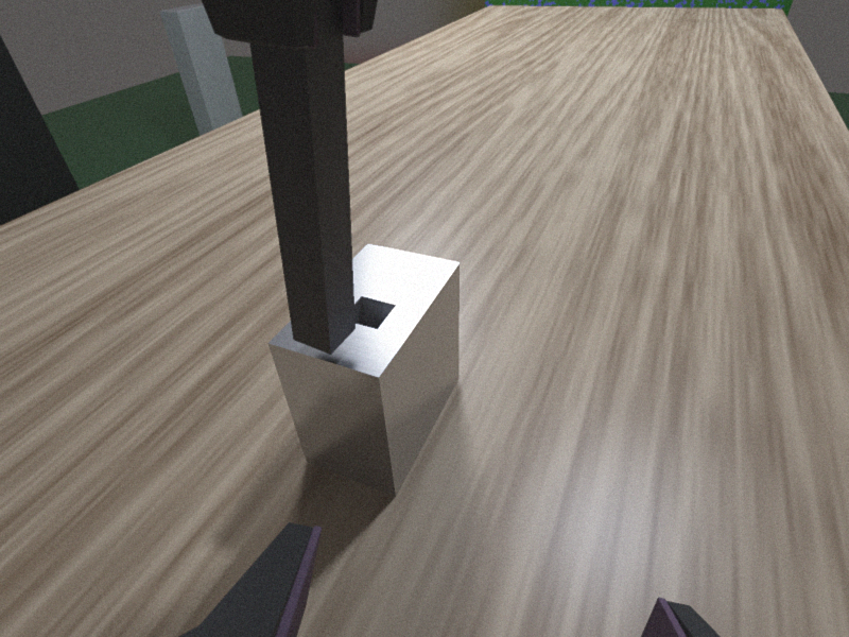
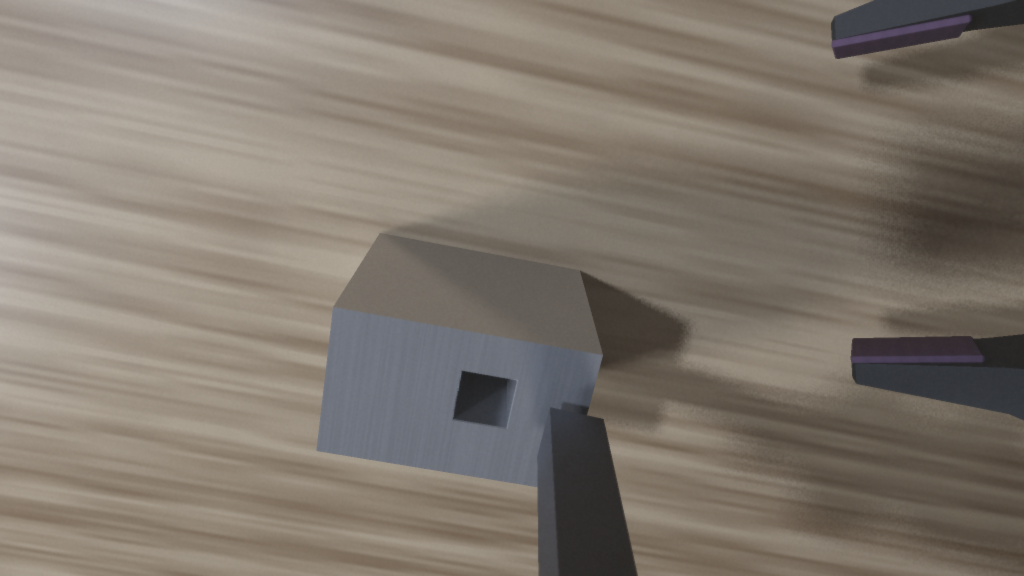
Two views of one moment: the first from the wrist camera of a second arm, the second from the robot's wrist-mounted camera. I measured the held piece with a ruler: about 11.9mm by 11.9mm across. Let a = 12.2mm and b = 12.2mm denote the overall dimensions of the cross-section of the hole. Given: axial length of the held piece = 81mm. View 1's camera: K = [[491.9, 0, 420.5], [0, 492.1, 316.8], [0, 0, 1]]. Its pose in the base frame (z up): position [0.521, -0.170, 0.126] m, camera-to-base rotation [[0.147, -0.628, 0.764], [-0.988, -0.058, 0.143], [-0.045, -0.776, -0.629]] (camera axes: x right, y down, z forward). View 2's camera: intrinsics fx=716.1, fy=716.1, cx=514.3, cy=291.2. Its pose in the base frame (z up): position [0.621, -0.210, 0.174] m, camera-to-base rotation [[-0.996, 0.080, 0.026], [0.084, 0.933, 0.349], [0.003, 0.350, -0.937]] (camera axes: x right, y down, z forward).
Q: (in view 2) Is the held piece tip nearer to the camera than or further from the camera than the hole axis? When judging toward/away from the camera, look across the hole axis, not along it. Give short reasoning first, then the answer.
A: View 2: tip at (570, 436), hole at (484, 400)
View 1: tip at (325, 335), hole at (369, 312)
Let g be the gap along the axis, d the offset away from view 2's camera, and s the offset to the right in view 2
s ≈ 18.4 mm
In view 2 it looks 6.5 mm out along the axis: 0.49 g + 0.87 d - 0.1 s = 6.5
In view 1 it looks -4.6 mm out along the axis: 0.79 g + 0.22 d - 0.57 s = -4.6
Solving: g = 5.7 mm, d = 6.4 mm
Final answer: Further
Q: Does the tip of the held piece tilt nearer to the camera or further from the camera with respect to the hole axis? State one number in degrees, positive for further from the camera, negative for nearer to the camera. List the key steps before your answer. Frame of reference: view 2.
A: Tip at (570, 436)
30 mm back along its center line: (578, 514)
If it were straight, that would be at (582, 527)
The difference has a component of 13.0 px nearer to the camera
At about 4.66 px/mm, that's 13.0 / 4.66 = 2.8 mm
Its tail end leans asin(2.8 / 30) = 5° that way, so its tip points further from the camera
Final answer: 5
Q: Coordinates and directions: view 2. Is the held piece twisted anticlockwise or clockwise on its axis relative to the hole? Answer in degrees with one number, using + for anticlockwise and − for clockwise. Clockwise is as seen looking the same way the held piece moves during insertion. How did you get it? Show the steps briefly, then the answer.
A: Across its tip, its midline runs from (545, 431) to (594, 442)
Matched to the hole, that would run from (545, 431) to (595, 441)
So it's rolled about 1° clockwise
Final answer: -1
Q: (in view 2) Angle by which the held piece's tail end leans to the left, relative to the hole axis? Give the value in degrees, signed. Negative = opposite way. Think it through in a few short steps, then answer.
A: Tip at (570, 436)
30 mm back along its center line: (578, 514)
If it were straight, that would be at (582, 527)
The difference has a component of 4.3 px to the left
At about 5.66 px/mm, that's 4.3 / 5.66 = 0.8 mm
Its tail end leans asin(0.8 / 30) = 2° that way, so its tip points to the right
Final answer: 2
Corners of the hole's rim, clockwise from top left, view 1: (361, 296), (396, 304), (377, 328), (341, 319)
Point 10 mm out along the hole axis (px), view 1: (365, 285)
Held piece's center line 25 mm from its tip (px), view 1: (317, 256)
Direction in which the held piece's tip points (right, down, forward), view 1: [-0.05, 0.78, 0.62]
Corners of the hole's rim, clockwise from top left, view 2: (462, 371), (517, 380), (506, 428), (452, 419)
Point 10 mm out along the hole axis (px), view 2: (482, 423)
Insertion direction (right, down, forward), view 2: [0.00, -0.35, 0.94]
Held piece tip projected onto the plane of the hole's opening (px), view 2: (568, 423)
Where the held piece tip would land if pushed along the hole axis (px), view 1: (328, 350)
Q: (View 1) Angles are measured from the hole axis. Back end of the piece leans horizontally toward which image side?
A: Right
